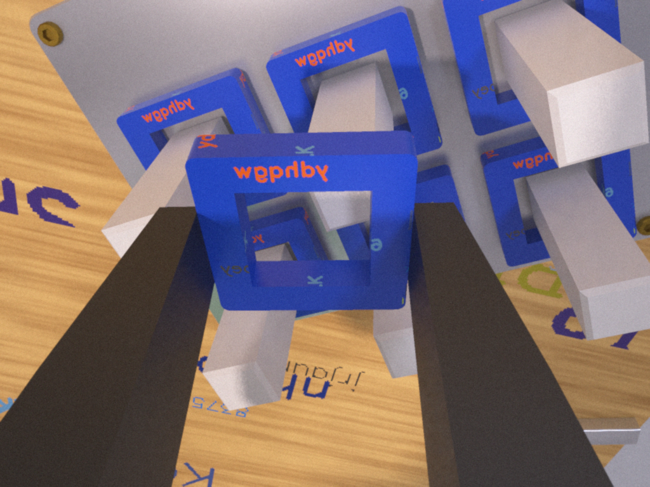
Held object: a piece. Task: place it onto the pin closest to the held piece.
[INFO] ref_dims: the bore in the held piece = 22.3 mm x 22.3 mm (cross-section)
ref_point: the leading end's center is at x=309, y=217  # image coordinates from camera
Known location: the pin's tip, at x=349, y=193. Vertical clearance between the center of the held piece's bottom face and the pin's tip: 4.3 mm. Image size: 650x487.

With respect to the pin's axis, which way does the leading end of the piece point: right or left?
Left
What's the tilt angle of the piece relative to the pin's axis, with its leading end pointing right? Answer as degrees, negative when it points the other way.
-4
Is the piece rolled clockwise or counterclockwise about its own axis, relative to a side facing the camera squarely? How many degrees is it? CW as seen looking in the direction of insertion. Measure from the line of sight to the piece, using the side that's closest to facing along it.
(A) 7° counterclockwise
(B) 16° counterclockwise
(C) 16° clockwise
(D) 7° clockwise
A
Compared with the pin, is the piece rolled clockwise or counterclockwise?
Clockwise
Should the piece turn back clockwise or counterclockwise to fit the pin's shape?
counterclockwise
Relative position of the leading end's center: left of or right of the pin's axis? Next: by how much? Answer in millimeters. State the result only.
Left, 7 mm
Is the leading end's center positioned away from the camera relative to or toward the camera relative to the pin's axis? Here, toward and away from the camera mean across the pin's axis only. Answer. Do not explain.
Away
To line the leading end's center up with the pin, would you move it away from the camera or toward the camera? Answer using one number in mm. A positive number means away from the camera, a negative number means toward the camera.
-4
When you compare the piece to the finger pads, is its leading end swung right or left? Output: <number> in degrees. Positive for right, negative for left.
0
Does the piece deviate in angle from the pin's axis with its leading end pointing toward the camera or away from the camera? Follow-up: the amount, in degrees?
Toward, 8°
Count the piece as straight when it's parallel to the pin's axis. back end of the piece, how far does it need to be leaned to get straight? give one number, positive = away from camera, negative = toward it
-8°
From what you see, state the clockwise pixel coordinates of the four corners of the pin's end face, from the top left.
x=306, y=175, x=370, y=155, x=390, y=212, x=329, y=228
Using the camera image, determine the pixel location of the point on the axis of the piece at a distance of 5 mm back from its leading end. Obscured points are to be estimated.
x=307, y=235
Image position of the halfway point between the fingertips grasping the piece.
x=308, y=237
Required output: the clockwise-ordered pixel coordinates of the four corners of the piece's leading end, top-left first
x=191, y=134, x=414, y=129, x=402, y=283, x=227, y=285
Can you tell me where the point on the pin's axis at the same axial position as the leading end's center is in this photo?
x=348, y=205
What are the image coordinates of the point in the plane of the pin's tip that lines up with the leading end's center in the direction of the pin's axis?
x=311, y=205
